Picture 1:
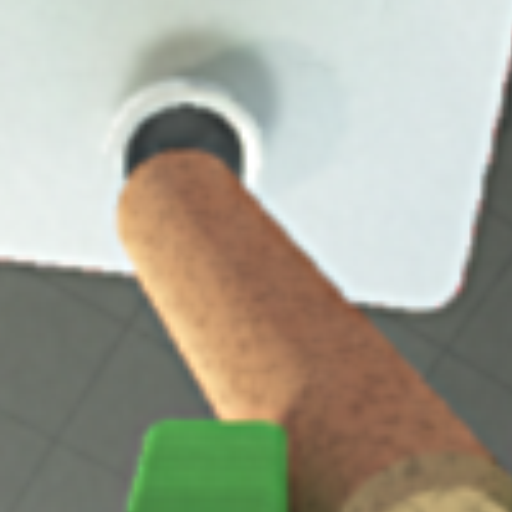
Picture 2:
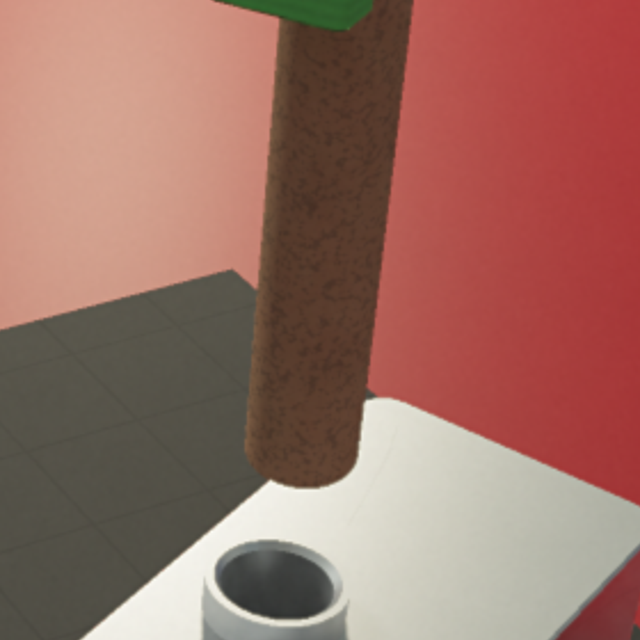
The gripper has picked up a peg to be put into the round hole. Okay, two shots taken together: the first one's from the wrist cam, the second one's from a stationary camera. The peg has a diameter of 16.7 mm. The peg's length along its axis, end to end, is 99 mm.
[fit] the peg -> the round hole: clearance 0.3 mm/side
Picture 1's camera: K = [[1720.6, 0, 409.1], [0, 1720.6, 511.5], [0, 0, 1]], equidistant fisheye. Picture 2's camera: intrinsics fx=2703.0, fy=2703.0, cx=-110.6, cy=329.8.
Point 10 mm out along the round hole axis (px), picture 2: (285, 527)
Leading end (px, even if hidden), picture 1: (178, 210)

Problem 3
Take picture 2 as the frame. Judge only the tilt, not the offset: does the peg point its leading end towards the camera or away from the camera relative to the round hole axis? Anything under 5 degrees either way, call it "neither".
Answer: Away

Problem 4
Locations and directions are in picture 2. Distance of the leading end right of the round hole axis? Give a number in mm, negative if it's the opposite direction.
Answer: 0.7
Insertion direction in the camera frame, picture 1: [-0.16, -0.45, 0.88]

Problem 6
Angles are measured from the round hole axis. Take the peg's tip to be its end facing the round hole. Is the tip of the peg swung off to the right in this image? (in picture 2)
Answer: Yes.

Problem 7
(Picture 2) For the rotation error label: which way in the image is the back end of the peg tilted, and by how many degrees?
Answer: Left, 2°
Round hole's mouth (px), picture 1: (185, 166)

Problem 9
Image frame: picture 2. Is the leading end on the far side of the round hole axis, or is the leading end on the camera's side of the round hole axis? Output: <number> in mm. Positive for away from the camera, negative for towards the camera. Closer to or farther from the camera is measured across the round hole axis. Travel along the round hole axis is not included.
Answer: 1.6

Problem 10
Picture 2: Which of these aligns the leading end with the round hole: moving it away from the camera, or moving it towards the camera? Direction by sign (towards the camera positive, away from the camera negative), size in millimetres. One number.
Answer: 1.6
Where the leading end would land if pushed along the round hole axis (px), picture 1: (173, 165)
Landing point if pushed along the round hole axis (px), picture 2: (283, 573)
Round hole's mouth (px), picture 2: (277, 579)
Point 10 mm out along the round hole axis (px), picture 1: (188, 186)
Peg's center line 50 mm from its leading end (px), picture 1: (276, 344)
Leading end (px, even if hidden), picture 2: (300, 458)
